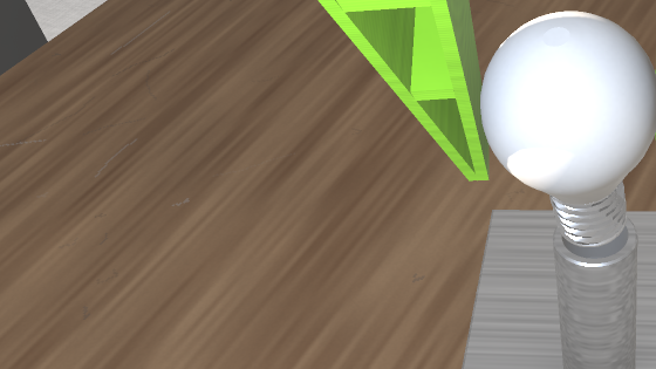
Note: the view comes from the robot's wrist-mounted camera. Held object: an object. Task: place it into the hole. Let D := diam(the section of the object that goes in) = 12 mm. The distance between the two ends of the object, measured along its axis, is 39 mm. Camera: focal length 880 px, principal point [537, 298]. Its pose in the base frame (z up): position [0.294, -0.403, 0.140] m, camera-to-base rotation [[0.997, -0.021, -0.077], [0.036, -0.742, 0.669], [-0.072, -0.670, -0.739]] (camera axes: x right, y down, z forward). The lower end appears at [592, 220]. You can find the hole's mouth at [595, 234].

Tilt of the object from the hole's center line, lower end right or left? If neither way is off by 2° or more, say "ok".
Right
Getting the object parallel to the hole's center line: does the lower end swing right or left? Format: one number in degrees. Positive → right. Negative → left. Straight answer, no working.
-5.5
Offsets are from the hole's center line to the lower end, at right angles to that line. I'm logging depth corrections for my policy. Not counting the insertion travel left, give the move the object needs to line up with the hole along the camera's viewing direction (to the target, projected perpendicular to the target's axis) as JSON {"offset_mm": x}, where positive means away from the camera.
{"offset_mm": 10}
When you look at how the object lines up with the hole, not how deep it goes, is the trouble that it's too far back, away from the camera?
No
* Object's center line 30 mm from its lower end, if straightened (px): [586, 63]
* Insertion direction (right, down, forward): [0.07, 0.67, 0.74]
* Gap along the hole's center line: 13 mm
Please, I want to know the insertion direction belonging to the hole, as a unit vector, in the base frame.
[0.00, 0.00, -1.00]
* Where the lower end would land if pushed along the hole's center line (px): [594, 276]
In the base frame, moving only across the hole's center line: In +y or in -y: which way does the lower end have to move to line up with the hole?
+y
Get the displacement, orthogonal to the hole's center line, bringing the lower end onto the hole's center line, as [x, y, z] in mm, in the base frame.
[0.2, 10.5, 0.0]
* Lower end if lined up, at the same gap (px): [593, 178]
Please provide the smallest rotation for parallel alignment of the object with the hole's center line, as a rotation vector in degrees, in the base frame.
[-10, 5, 0]
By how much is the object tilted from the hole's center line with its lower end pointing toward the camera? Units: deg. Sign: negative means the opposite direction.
-10.1
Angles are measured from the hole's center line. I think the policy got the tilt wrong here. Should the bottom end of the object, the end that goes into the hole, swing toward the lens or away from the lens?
toward
